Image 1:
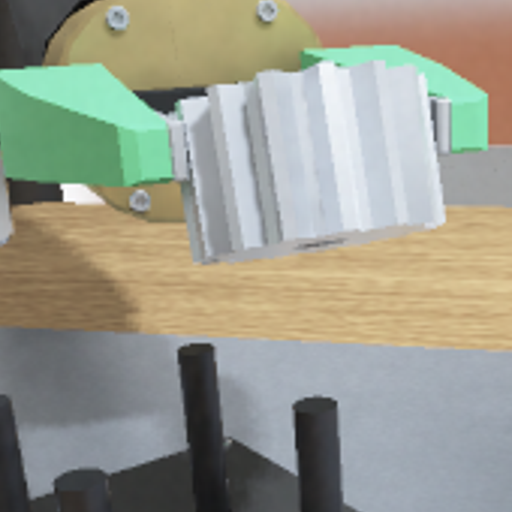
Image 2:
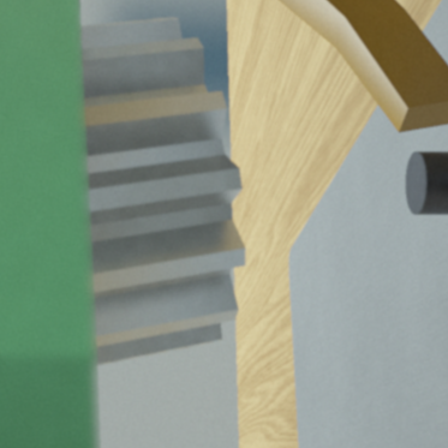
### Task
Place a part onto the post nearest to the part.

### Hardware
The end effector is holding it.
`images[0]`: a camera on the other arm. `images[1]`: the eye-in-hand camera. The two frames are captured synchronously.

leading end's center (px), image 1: (319, 244)
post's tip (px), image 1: (315, 404)
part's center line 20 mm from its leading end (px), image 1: (299, 118)
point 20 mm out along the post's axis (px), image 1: (308, 292)
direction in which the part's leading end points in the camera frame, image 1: [0.15, 0.98, 0.09]
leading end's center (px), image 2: (182, 181)
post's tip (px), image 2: (415, 183)
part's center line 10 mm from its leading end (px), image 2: (105, 192)
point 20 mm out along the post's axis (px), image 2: (252, 181)
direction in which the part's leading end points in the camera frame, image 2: [0.96, -0.14, 0.25]
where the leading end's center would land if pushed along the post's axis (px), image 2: (407, 182)
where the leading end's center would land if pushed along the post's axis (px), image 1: (329, 408)
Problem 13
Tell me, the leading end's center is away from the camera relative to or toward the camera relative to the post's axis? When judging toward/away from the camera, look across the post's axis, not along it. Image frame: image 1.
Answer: toward
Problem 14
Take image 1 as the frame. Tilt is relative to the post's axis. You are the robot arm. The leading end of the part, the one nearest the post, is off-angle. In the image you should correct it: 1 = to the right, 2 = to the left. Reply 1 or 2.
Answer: 2
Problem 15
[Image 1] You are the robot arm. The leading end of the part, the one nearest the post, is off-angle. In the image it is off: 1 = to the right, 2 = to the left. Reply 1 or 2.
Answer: 1
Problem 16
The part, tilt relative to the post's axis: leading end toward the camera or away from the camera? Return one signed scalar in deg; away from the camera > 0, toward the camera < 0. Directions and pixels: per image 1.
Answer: -16
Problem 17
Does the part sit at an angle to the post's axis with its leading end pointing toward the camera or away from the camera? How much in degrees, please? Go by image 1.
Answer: toward, 16°
